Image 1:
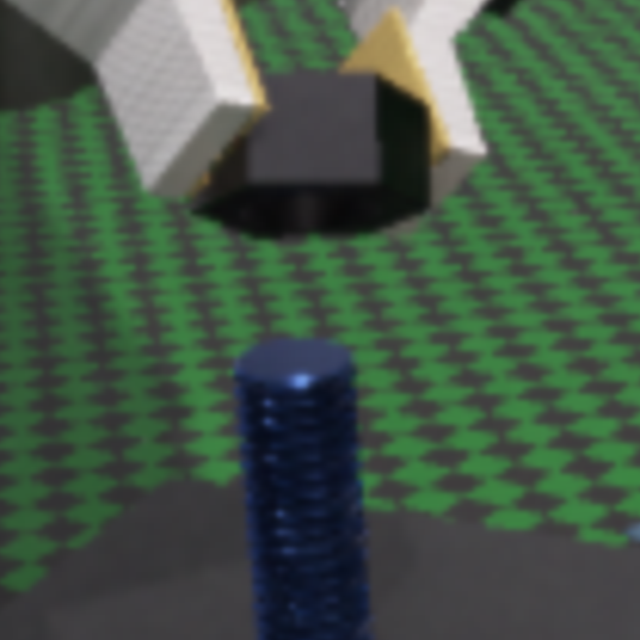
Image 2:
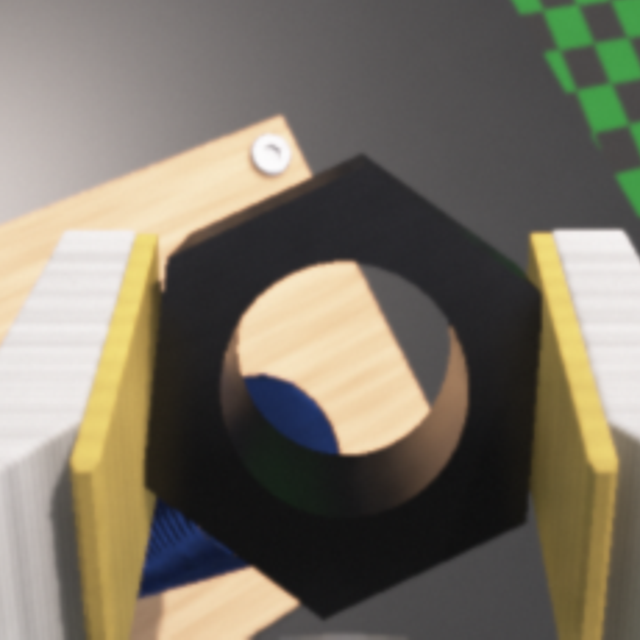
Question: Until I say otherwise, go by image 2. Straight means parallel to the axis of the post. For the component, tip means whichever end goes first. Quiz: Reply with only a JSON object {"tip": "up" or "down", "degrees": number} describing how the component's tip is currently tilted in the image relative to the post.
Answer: {"tip": "up", "degrees": 12}
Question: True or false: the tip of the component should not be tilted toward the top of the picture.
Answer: True
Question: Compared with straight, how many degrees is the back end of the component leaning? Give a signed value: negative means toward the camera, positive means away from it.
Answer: -31°
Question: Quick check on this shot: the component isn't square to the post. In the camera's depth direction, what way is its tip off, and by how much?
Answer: Away from the camera, 31°
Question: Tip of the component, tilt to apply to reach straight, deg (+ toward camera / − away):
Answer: 31°
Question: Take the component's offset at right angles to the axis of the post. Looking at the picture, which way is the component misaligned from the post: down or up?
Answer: Up
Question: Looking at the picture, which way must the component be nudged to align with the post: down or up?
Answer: Down
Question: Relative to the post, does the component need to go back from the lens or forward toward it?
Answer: Forward toward the lens, 2.4 mm.
